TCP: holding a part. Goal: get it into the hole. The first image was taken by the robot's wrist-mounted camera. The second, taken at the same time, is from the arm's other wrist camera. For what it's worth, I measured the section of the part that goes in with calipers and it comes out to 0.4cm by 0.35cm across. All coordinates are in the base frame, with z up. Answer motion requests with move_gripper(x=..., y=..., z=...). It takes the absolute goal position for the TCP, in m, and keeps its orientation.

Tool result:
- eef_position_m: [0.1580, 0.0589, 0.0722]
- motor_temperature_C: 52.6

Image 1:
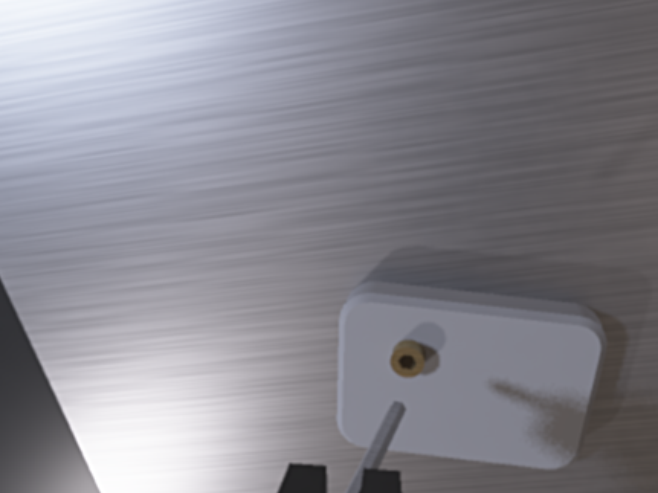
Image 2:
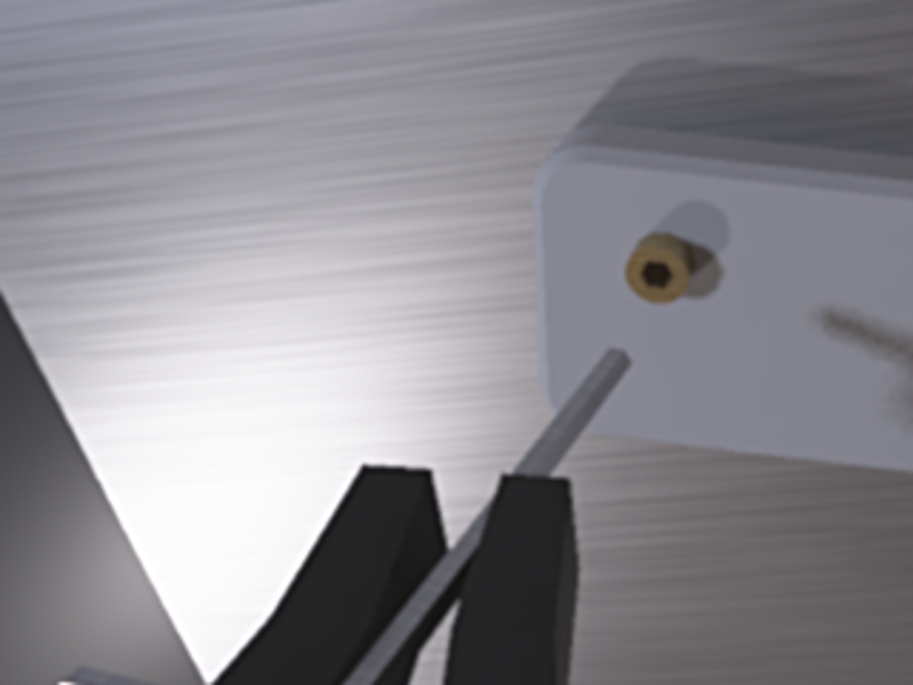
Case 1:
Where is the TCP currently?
[0.1580, 0.0589, 0.0722]

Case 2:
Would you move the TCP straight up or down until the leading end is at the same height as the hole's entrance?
move_gripper(x=0.1580, y=0.0589, z=0.0487)

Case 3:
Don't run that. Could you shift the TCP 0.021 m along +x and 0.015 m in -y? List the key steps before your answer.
Now at [0.1580, 0.0589, 0.0722]
Move by [0.0210, -0.0150, 0.0000]
x: 0.1580 + 0.0210 = 0.1790
y: 0.0589 - 0.0150 = 0.0439
z: 0.0722 + 0.0000 = 0.0722
=> move_gripper(x=0.1790, y=0.0439, z=0.0722)
